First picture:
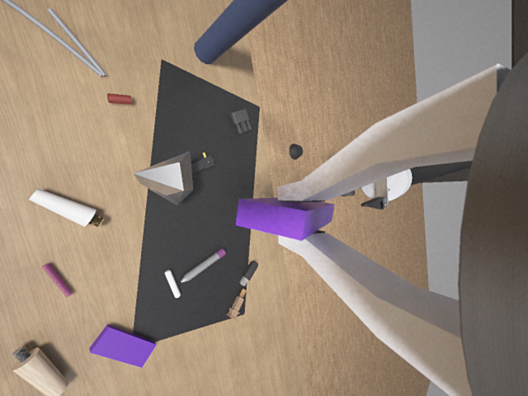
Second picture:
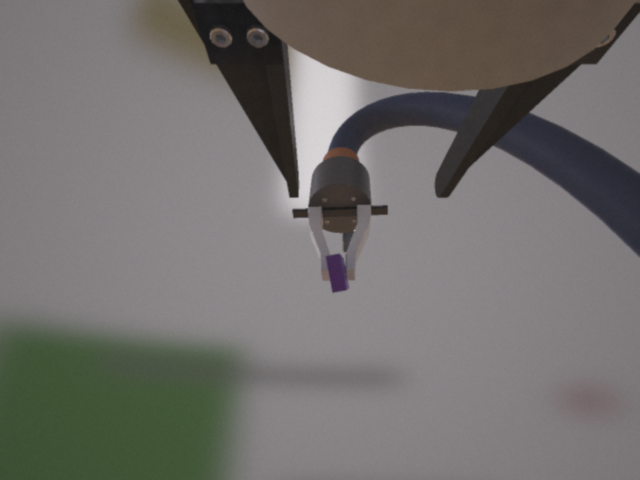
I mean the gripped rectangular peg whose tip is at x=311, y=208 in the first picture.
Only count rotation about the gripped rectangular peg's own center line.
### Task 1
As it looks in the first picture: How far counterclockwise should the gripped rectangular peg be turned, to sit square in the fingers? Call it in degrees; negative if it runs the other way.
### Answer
9.3
